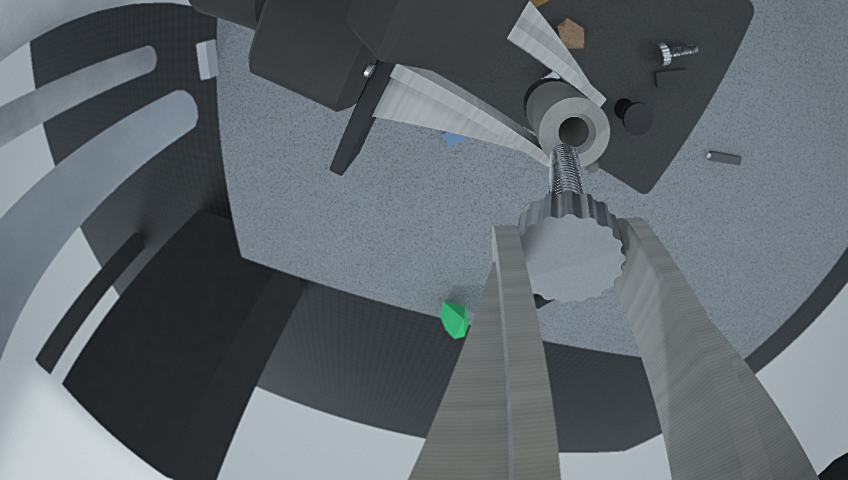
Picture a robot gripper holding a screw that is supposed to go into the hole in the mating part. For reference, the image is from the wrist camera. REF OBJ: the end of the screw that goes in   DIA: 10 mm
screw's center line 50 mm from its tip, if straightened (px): x=614, y=255
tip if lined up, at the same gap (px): x=579, y=138
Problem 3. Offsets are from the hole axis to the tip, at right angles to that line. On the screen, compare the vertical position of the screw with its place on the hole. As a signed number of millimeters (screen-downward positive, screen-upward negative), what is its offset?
+7.0 mm
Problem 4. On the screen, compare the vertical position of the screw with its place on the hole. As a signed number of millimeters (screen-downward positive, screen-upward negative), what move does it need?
-7.0 mm
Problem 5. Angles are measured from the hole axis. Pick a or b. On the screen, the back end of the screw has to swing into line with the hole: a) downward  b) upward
b
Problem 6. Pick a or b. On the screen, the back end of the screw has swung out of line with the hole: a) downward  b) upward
a
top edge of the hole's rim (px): x=578, y=118
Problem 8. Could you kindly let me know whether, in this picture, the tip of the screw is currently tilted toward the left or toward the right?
The tip is tilted toward the right.
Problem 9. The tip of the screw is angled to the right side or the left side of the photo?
It is angled to the right side.
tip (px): x=564, y=156
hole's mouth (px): x=575, y=134
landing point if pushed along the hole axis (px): x=561, y=151
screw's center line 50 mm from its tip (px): x=567, y=257
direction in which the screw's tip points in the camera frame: [0.33, -0.63, 0.70]
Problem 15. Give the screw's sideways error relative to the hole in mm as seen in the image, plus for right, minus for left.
-3.8 mm
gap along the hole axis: 4.7 mm
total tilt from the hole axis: 12 degrees
